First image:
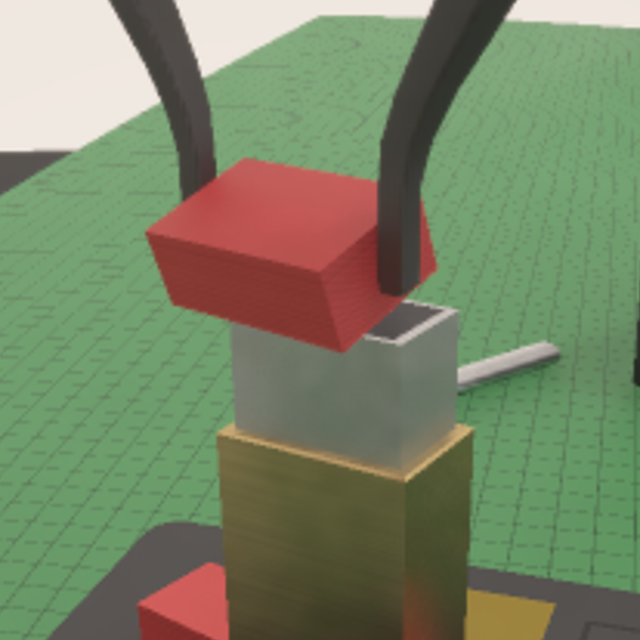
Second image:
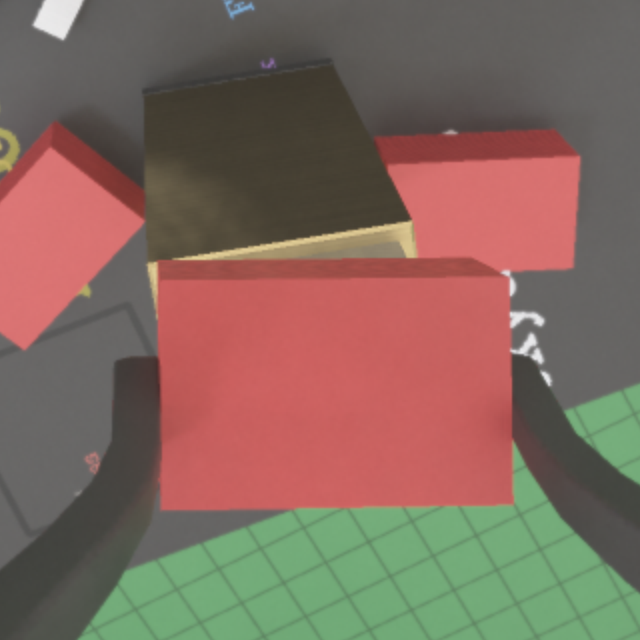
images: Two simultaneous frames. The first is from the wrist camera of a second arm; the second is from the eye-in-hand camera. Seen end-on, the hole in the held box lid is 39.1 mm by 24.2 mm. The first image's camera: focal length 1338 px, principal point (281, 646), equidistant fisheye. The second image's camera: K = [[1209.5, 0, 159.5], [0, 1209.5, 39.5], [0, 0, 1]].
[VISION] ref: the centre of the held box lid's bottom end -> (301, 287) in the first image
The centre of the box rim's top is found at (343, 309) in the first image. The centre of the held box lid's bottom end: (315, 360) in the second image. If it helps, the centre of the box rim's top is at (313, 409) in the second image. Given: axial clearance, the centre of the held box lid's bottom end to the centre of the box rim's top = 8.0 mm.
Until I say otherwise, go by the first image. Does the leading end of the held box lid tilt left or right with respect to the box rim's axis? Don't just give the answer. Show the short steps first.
Leading end at (301, 287)
10 mm back along its center line: (287, 241)
If it were straight, that would be at (300, 234)
The difference has a component of 12.5 px left
At about 5.71 px/mm, that's 12.5 / 5.71 = 2.2 mm
Its rear end leans asin(2.2 / 10) = 13° that way, so its leading end points right
Answer: right
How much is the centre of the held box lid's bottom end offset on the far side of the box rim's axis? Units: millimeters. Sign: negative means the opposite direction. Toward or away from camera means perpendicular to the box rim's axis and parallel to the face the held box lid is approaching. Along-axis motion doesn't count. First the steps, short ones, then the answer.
The first image: leading end at (301, 287), box rim at (343, 309)
The second image: leading end at (315, 360), box rim at (313, 409)
Let g be the gap along the axis, d the offset away from the first image's camera, and s the offset to the right in the first image
s ≈ -7.6 mm
In the first image it looks 4.1 mm out along the axis: 0.95 g + 0.33 d + 0.01 s = 4.1
In the second image it looks -5.9 mm out along the axis: 0.57 g + 0.72 d + 0.39 s = -5.9
Solving: g = 8.0 mm, d = -10.4 mm
Answer: -10.4
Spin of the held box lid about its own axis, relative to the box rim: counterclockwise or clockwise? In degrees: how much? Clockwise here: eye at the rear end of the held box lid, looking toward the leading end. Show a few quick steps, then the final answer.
Across its leading end, its midline runs from (253, 328) to (348, 249)
Matched to the box rim, that would run from (262, 330) to (338, 247)
So it's rolled about 10° clockwise
Answer: clockwise, 10°
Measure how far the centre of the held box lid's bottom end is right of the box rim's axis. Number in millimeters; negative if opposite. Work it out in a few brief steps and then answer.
Leading end at (301, 287), box rim at (343, 309)
Gap along the axis ≈ 8.0 mm
Pushed straight on, it lands at (303, 329)
Its miss has a component of 41.2 px left
Scale that way ≈ 5.42 px/mm
Offset = 41.2 / 5.42 = 7.6 mm
Answer: -7.6
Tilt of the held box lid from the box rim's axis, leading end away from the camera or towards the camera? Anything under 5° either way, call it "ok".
away
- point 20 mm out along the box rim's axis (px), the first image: (342, 207)
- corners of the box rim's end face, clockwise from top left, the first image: (229, 311), (294, 279), (459, 309), (401, 345)
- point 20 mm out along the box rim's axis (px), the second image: (335, 502)
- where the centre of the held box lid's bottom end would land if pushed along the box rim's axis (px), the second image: (307, 329)
